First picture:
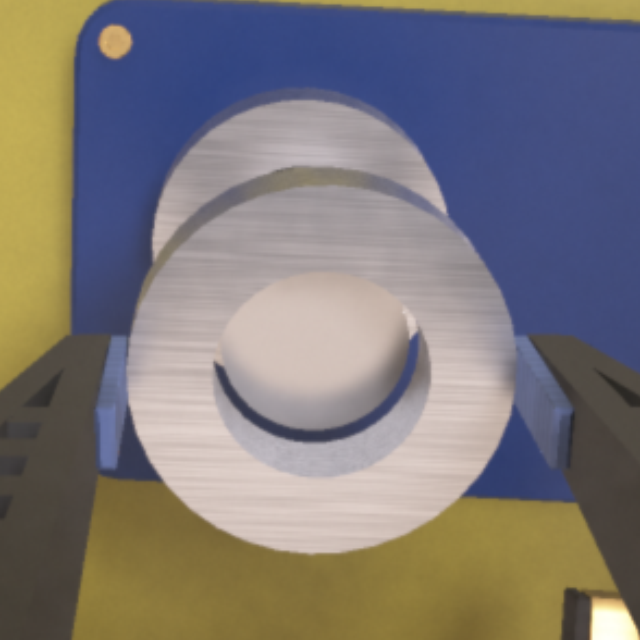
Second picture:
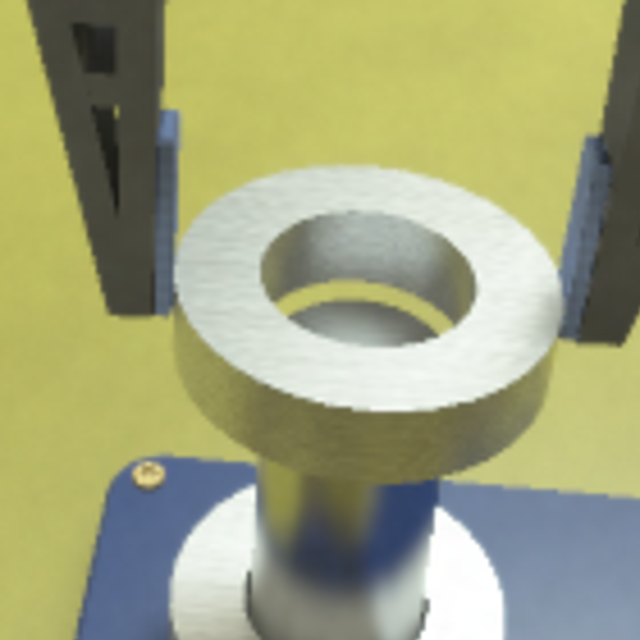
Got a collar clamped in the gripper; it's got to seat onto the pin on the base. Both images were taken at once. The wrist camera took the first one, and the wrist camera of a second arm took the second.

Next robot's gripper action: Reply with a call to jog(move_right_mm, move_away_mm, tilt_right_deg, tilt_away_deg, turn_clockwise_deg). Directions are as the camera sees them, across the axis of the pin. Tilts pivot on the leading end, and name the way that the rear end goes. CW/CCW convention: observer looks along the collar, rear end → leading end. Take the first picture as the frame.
jog(0.0, 0.2, -1, 1, 0)
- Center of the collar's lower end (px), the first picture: (315, 347)
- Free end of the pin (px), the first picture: (314, 343)
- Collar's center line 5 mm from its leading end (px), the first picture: (318, 362)
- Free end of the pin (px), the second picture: (358, 362)
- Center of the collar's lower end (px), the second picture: (360, 347)
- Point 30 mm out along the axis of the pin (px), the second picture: (381, 126)
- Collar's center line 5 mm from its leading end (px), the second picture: (364, 310)
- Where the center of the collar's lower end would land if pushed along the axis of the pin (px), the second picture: (358, 361)
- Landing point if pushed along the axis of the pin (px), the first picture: (314, 341)
